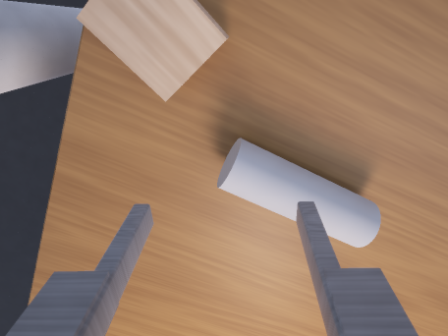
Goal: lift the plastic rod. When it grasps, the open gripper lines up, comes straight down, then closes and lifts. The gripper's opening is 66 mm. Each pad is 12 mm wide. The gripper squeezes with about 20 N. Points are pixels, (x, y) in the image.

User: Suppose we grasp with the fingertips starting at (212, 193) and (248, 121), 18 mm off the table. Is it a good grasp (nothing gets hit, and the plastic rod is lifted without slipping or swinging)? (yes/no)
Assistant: yes
